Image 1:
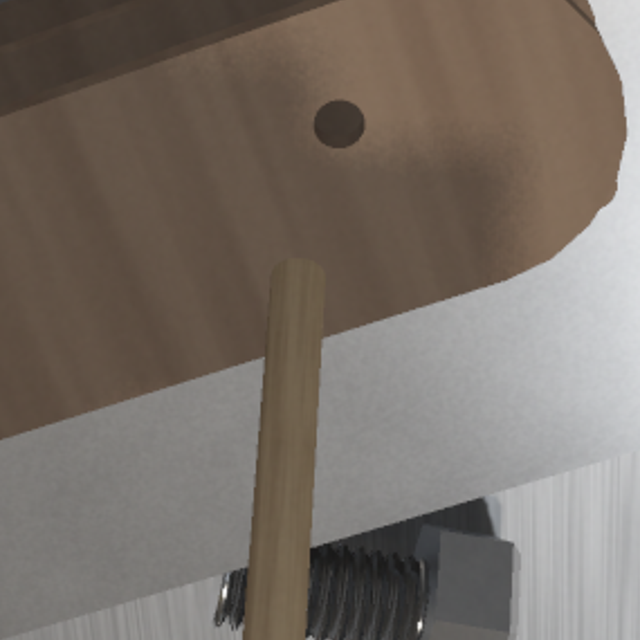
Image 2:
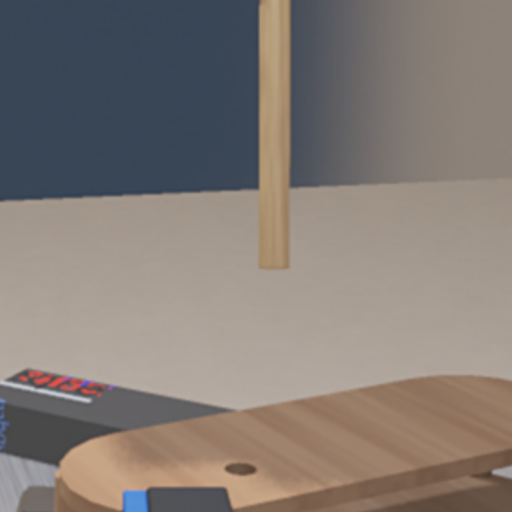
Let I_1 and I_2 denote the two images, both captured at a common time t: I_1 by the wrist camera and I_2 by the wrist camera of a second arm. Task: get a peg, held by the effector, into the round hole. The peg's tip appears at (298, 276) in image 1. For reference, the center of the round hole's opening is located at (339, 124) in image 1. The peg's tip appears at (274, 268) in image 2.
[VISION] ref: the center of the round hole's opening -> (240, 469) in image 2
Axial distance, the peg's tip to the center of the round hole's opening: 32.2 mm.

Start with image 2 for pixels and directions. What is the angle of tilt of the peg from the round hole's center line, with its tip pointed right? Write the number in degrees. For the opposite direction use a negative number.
1

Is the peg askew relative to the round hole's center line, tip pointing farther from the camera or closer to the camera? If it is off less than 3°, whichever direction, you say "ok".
closer

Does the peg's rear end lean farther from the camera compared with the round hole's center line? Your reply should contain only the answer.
yes

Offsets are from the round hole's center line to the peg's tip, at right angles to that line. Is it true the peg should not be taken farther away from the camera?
Yes

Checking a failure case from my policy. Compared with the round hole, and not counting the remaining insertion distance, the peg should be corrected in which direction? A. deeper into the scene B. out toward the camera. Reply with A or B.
B

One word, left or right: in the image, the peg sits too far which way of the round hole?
right
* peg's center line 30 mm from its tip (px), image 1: (278, 565)
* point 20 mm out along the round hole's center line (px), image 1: (347, 210)
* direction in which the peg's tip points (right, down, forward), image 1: [0.06, -0.77, 0.63]
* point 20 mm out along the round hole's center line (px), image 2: (243, 347)
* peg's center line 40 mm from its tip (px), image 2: (275, 11)
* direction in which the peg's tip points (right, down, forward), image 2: [-0.02, 0.99, -0.13]
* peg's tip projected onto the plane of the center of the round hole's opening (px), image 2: (269, 466)
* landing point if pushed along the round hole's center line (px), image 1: (291, 129)

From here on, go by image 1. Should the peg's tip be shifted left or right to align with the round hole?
right

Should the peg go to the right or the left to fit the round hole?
It should go to the right.

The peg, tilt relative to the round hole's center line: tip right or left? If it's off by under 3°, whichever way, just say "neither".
right
